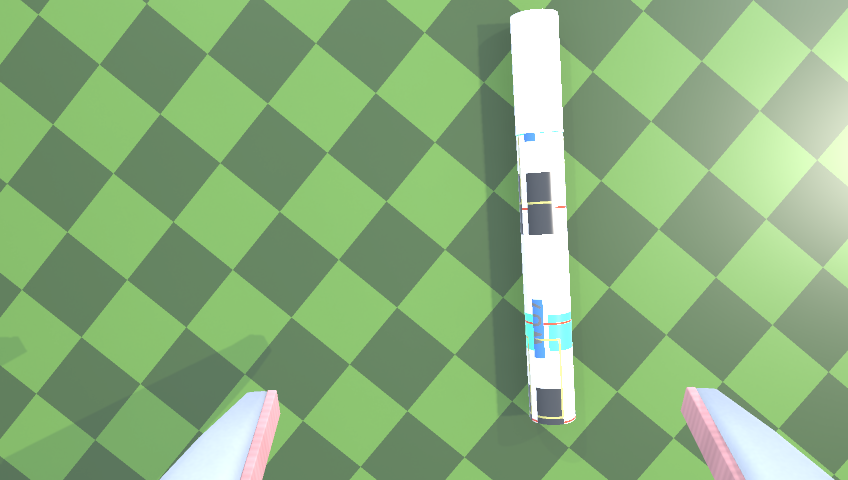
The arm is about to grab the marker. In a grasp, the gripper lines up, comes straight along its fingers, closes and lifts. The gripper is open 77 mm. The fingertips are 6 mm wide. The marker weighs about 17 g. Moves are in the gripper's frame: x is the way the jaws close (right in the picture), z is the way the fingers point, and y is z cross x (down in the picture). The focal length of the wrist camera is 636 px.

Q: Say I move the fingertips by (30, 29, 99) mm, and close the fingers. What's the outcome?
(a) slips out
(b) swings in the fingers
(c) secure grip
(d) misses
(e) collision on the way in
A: c

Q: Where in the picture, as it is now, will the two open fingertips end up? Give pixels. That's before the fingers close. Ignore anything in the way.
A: (431, 262) and (652, 260)

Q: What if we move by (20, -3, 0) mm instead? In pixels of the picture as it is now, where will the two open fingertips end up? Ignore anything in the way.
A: (382, 389) and (790, 386)
